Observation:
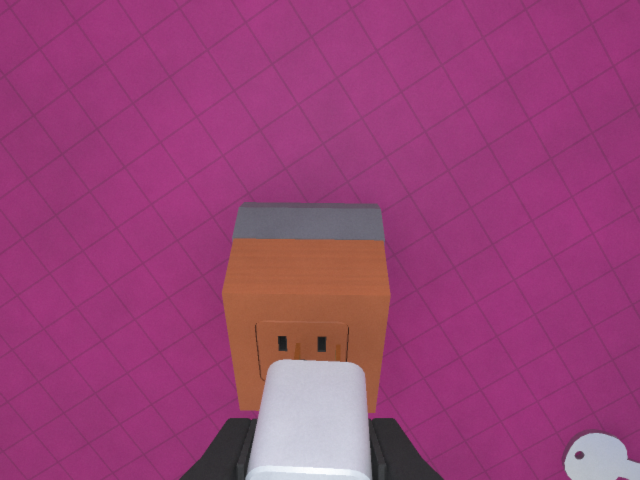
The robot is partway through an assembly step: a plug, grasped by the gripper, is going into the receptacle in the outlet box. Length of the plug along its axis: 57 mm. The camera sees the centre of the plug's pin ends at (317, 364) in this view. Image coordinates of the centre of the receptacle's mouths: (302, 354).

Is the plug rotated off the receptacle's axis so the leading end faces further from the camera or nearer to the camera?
Further
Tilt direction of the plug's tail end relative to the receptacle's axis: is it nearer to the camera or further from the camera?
Nearer
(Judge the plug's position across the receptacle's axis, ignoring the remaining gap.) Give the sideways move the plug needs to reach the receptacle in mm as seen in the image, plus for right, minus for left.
-5 mm
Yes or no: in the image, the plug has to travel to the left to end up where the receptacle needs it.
Yes
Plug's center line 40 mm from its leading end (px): (311, 459)
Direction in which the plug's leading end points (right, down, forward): [0.05, -0.39, 0.92]
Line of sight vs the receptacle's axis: 52°
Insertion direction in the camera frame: [0.02, -0.64, 0.77]
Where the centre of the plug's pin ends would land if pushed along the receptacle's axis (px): (318, 354)
